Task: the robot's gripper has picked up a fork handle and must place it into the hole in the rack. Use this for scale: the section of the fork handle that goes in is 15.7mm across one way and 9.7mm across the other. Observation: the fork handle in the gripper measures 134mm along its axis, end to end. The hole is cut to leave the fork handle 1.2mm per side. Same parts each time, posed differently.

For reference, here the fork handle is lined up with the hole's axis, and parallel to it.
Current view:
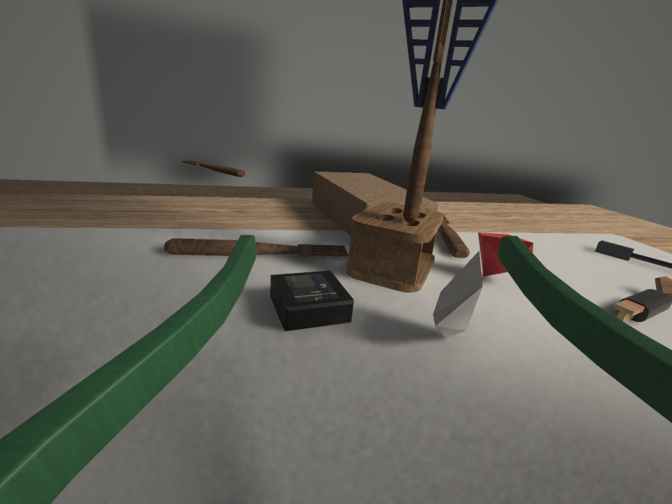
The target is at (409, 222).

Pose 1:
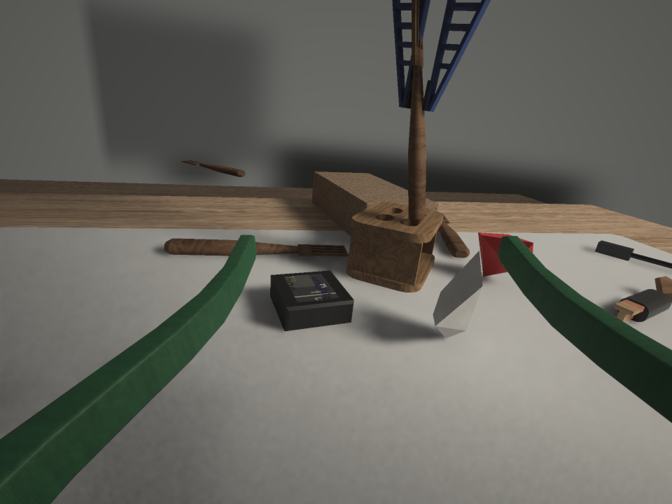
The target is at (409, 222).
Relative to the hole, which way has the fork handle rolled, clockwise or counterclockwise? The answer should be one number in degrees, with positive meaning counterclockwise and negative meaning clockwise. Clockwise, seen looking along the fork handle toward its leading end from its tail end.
-4
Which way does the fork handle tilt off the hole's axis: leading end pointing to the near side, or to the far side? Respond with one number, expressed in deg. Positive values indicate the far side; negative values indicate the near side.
-1
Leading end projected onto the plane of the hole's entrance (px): (416, 223)

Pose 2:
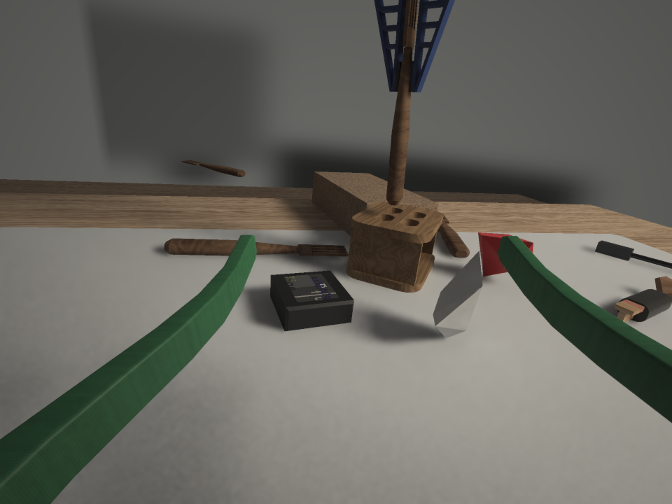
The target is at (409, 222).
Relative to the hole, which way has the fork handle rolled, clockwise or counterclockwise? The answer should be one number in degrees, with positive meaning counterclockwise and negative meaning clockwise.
-1
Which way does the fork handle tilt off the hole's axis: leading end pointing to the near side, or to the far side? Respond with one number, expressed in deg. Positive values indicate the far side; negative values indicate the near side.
3
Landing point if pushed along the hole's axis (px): (391, 216)

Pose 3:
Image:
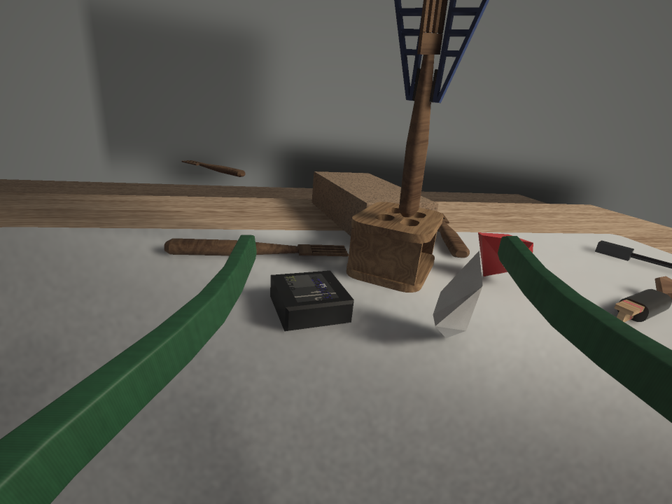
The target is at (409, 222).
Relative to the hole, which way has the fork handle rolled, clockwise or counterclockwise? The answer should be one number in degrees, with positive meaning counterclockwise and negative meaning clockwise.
-24
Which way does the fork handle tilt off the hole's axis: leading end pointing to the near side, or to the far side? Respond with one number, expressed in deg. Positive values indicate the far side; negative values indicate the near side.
9
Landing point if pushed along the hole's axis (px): (406, 221)

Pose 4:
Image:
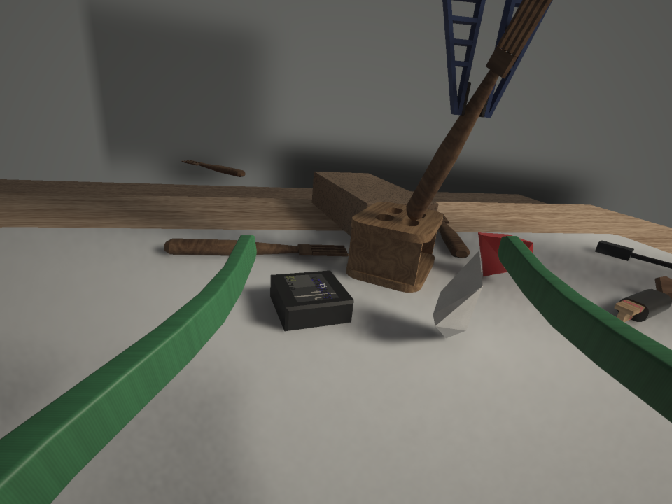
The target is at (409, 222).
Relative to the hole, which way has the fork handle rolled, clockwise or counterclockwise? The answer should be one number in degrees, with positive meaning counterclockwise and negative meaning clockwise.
36
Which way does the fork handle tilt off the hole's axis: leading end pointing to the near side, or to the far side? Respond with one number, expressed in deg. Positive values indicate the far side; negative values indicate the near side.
14
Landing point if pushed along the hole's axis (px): (410, 221)
